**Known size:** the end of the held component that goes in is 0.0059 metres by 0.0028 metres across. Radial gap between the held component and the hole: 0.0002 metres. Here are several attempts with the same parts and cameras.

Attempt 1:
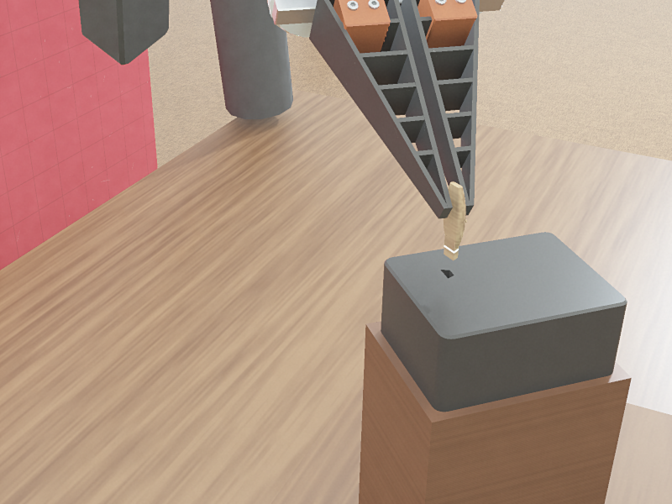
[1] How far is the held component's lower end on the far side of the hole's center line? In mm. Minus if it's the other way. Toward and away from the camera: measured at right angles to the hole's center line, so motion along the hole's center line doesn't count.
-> -5.4
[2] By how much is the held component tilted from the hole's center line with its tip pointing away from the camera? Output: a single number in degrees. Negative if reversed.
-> -2.0
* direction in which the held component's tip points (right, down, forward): [0.00, 0.88, 0.47]

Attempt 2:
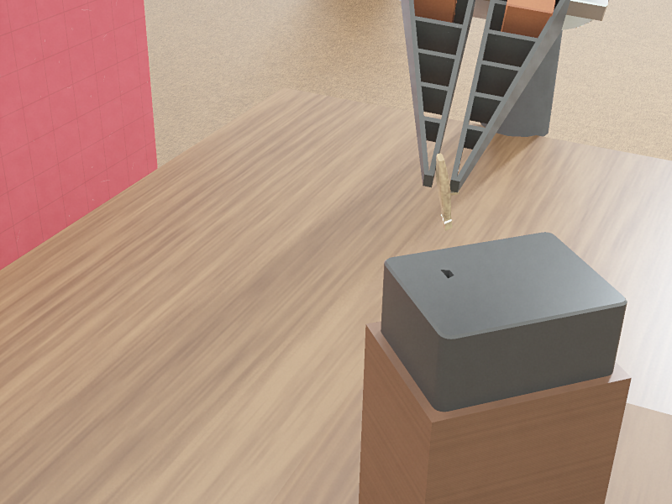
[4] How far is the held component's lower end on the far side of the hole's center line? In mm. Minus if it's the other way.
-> -0.9
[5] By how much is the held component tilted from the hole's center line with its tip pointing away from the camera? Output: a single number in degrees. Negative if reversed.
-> 4.9
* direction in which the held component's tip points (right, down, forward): [0.15, 0.82, 0.55]

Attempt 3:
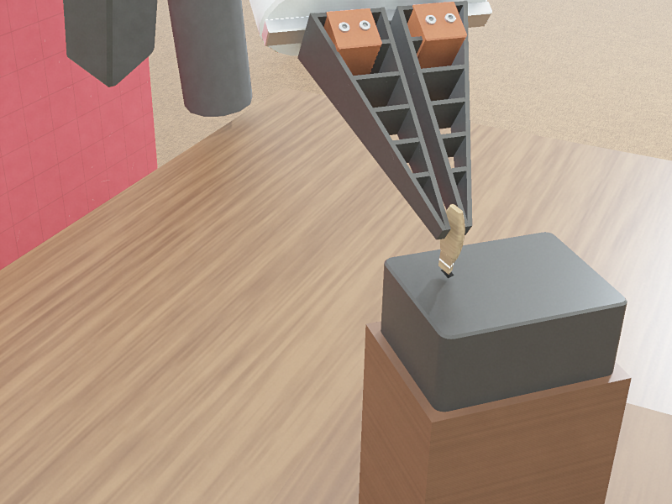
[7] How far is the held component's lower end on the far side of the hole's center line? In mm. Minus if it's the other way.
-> -1.0
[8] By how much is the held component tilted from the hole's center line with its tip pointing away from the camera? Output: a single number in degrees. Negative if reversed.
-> 10.3
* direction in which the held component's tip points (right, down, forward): [-0.05, 0.76, 0.65]

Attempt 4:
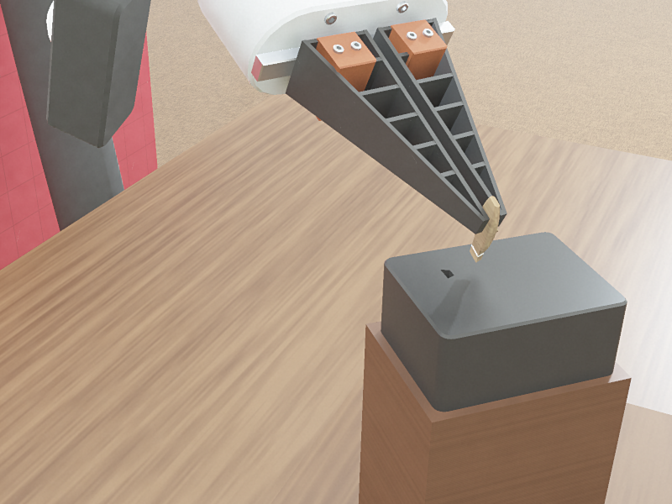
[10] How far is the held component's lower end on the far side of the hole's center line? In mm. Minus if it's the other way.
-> 5.4
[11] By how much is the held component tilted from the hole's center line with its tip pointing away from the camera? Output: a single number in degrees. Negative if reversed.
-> 14.7
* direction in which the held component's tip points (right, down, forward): [-0.13, 0.69, 0.71]

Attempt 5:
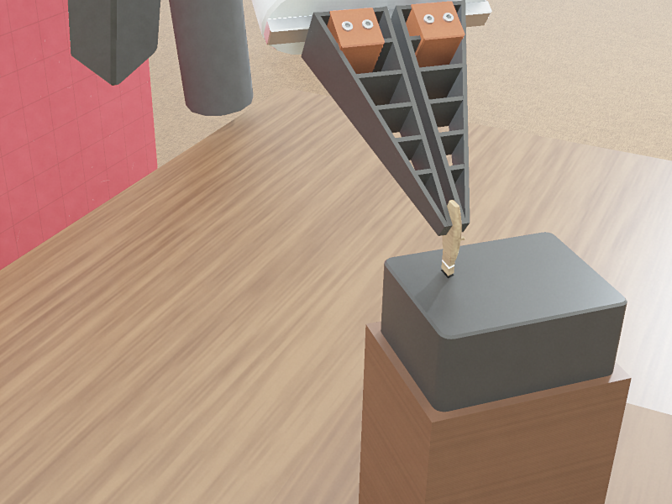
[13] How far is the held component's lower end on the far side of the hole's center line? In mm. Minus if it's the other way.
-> 0.0
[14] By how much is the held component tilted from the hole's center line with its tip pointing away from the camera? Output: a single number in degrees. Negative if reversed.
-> 0.0
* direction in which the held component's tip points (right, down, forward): [-0.02, 0.87, 0.50]

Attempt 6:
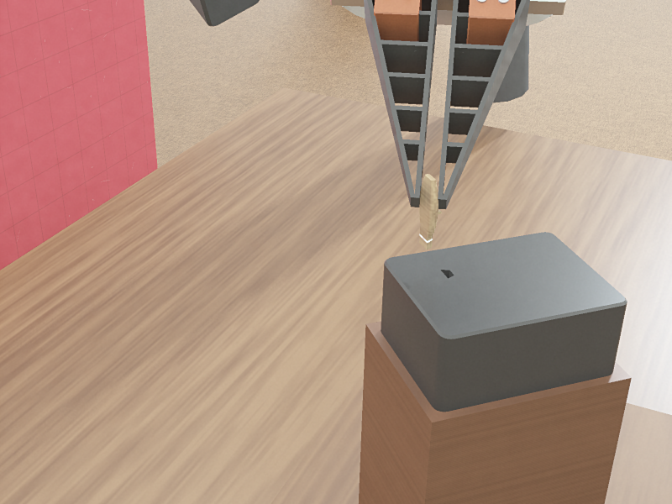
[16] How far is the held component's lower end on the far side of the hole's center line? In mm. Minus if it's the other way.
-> 4.7
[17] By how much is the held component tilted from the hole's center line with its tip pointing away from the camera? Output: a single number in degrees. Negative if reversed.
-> 0.3
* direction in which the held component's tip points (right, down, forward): [-0.01, 0.86, 0.50]

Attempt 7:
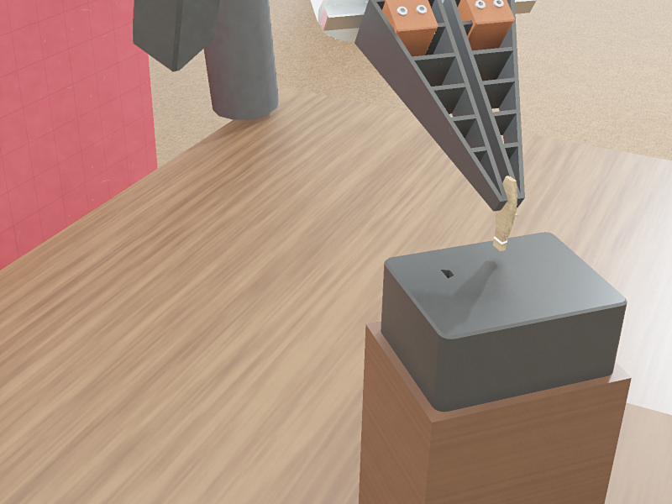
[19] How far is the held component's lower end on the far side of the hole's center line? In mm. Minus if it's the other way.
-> 16.5
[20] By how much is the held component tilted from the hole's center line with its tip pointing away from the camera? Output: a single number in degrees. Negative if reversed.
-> -6.1
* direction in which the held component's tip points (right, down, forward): [-0.07, 0.91, 0.41]

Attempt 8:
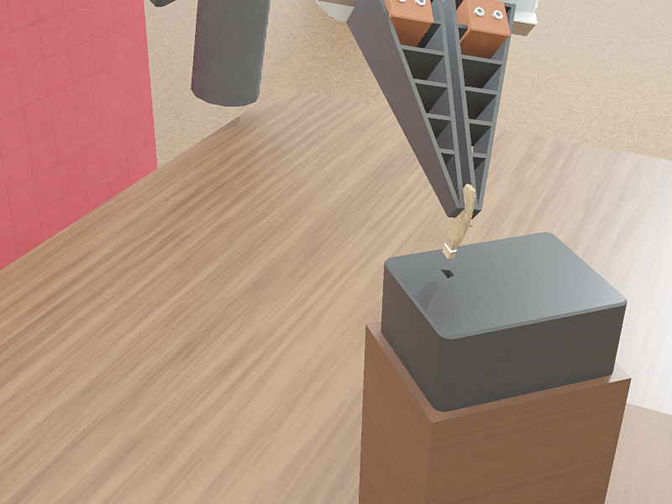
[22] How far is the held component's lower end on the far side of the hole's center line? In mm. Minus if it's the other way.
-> 2.3
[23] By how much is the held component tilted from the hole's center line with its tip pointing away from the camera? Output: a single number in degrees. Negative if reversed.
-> -4.6
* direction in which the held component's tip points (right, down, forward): [-0.23, 0.87, 0.44]
